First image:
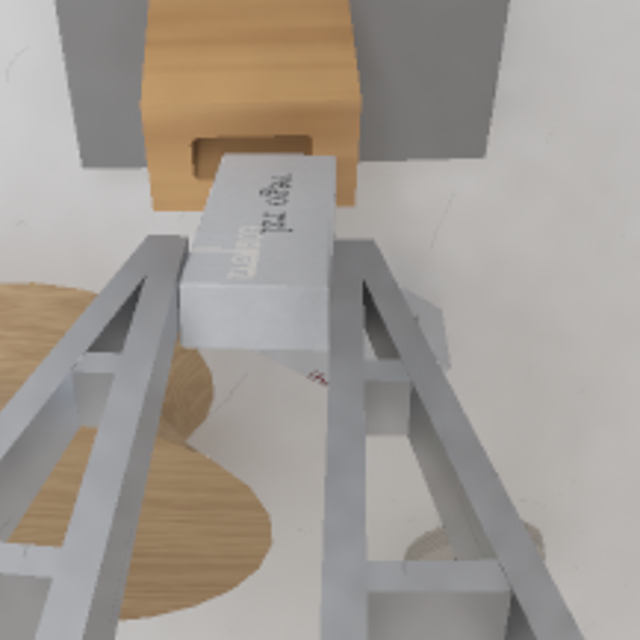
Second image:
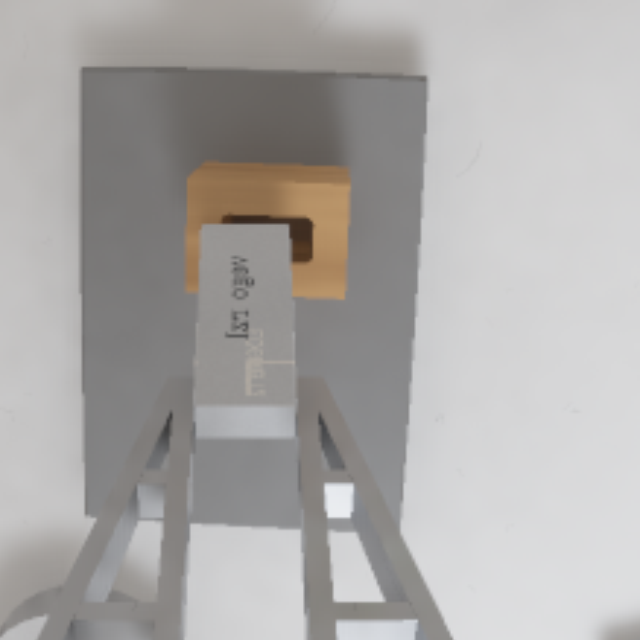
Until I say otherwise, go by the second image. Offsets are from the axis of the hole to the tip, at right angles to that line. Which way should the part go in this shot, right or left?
It should go right.

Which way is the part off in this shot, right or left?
It's off to the left.

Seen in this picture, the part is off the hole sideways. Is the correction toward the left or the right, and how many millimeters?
Toward the right, 3.2 mm

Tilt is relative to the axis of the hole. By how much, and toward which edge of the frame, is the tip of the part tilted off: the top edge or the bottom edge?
27.8° toward the top edge

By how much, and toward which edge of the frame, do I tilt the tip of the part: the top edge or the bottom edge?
27.8° toward the bottom edge

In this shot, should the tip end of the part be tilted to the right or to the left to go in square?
It should be tilted to the right.
